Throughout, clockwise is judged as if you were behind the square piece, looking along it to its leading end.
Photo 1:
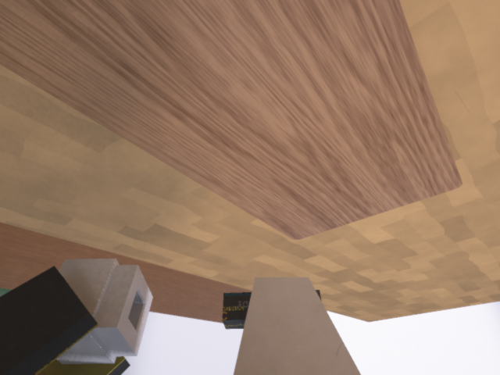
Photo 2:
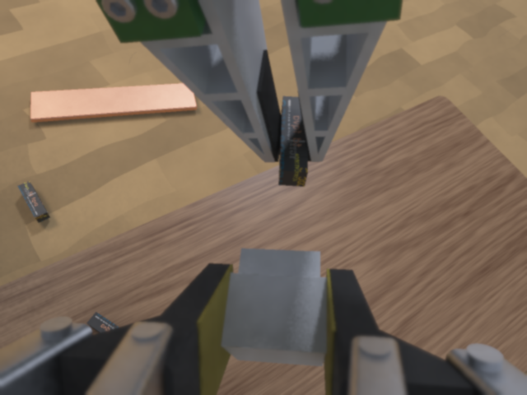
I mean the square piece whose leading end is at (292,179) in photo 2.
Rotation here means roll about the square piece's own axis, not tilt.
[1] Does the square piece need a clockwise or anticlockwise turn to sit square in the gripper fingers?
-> clockwise
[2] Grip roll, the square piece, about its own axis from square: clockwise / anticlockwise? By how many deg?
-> 12 degrees anticlockwise
